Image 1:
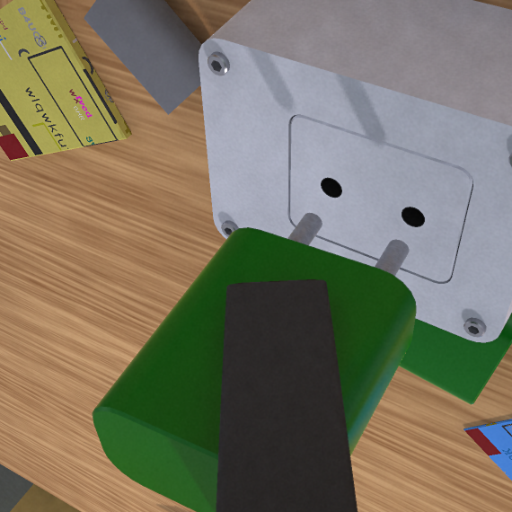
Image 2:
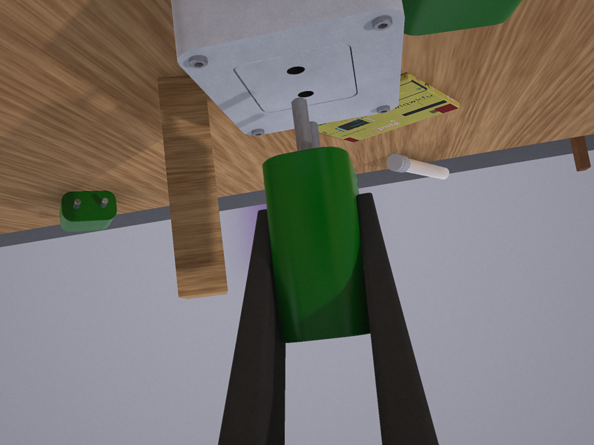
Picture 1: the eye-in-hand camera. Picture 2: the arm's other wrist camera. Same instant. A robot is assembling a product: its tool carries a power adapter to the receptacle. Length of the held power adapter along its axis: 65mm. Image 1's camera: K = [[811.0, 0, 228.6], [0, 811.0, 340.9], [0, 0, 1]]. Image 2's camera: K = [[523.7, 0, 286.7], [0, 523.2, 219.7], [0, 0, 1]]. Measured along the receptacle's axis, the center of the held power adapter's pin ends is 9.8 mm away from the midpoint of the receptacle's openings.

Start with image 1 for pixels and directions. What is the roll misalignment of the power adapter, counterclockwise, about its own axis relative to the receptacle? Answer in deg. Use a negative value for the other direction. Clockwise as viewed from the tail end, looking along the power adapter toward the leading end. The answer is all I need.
2
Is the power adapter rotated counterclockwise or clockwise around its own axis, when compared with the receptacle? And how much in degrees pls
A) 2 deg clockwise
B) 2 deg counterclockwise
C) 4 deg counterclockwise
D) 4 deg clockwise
B
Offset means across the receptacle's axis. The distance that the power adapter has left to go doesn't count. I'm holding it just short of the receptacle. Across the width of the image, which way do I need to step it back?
To the left.
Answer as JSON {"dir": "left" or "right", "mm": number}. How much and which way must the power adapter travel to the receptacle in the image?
{"dir": "left", "mm": 1.2}
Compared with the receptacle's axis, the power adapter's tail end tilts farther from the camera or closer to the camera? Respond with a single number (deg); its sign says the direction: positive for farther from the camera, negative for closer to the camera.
-1
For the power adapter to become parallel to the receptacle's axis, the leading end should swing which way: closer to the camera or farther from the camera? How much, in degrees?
1 deg closer
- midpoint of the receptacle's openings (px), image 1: [371, 202]
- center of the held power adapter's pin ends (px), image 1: [355, 232]
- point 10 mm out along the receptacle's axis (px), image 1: [349, 231]
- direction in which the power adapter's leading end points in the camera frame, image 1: [0.49, -0.70, 0.53]
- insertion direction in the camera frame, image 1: [0.53, -0.68, 0.50]
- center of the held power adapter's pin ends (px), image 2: [305, 112]
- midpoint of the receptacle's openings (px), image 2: [301, 83]
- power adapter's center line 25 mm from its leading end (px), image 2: [315, 194]
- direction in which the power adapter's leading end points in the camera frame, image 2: [-0.11, -0.97, 0.19]
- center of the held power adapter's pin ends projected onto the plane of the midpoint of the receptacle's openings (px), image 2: [300, 81]
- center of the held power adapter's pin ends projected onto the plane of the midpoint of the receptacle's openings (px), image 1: [376, 204]
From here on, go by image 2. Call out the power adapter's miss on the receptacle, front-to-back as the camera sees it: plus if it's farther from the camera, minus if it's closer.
-1.3 mm
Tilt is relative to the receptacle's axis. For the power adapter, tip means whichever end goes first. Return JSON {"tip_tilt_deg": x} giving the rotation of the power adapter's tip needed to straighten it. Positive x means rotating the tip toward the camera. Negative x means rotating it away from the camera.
{"tip_tilt_deg": 3}
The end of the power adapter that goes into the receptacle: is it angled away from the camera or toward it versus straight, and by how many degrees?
Away from the camera, 3°
